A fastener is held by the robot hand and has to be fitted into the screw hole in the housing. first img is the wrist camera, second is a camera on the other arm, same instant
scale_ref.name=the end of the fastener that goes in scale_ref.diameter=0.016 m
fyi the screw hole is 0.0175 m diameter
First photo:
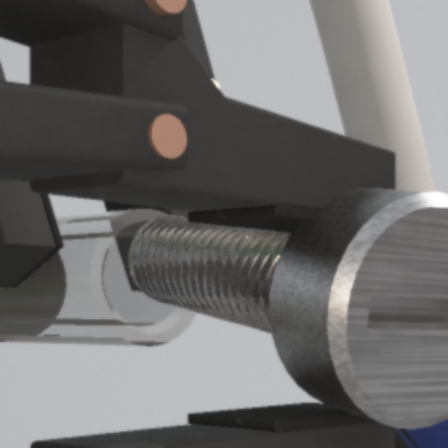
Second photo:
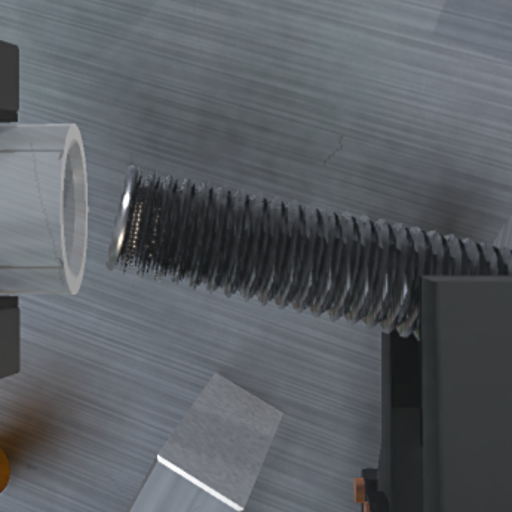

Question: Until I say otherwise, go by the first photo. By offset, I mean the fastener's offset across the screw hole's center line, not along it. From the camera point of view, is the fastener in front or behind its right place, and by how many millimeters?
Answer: In front, 1.0 mm
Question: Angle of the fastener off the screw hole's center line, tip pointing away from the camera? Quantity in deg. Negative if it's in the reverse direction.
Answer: 13
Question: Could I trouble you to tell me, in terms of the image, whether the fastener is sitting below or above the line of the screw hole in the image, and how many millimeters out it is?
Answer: Above, 3.3 mm
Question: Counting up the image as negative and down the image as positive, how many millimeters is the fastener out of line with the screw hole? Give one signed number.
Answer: -3.3 mm
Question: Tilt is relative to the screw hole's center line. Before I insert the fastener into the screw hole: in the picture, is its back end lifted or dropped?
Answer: Dropped
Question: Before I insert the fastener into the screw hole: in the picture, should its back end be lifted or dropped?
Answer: Lifted
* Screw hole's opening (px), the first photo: (150, 277)
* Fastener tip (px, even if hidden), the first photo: (168, 259)
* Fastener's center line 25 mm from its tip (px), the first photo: (241, 274)
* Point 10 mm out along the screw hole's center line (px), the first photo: (187, 276)
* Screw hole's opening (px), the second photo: (75, 208)
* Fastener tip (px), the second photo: (116, 217)
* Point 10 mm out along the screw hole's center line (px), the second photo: (143, 208)
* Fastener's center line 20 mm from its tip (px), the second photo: (253, 247)
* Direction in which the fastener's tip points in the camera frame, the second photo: [-0.98, -0.21, 0.00]
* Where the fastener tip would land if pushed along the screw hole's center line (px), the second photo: (71, 217)
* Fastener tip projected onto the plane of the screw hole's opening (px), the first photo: (145, 260)
